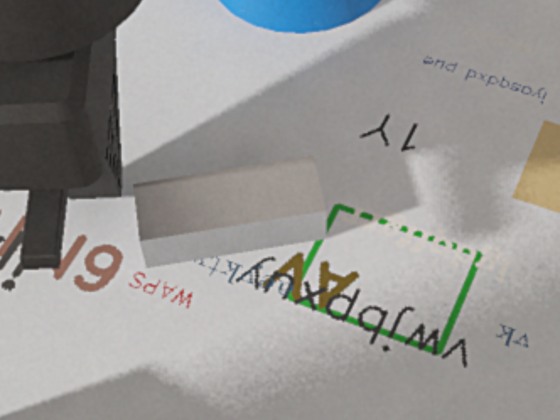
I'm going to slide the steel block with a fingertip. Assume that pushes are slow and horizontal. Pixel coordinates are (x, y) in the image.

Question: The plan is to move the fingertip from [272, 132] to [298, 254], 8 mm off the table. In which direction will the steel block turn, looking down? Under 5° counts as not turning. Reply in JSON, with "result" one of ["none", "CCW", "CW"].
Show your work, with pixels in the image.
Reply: In the image, it goes mostly down.
The center of mass is at [230, 211].
The push's line passes right of the center of mass.
Pushing down, right of the center of mass, turns it clockwise.
Answer: {"result": "CW"}
